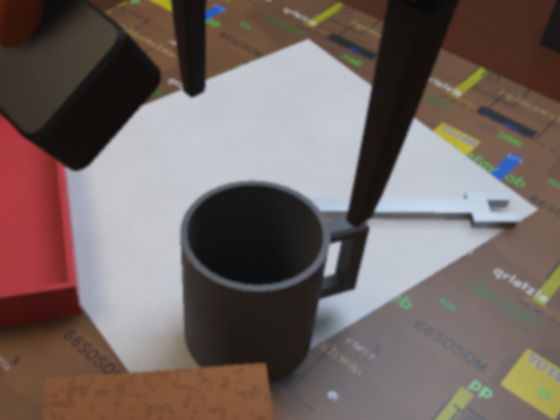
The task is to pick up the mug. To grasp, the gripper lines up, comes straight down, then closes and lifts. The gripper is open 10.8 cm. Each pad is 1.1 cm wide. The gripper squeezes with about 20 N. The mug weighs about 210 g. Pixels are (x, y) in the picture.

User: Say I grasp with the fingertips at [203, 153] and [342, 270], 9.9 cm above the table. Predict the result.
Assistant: The fingers miss it, and close on air.
